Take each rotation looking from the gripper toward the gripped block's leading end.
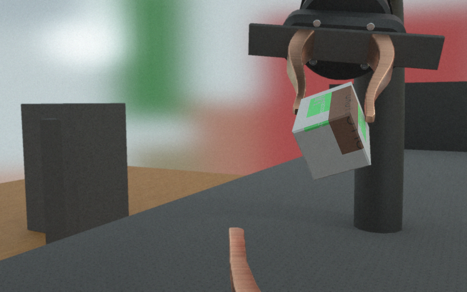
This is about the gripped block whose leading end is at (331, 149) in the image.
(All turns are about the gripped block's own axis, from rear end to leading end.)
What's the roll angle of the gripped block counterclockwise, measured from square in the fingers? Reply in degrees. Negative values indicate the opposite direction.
-27
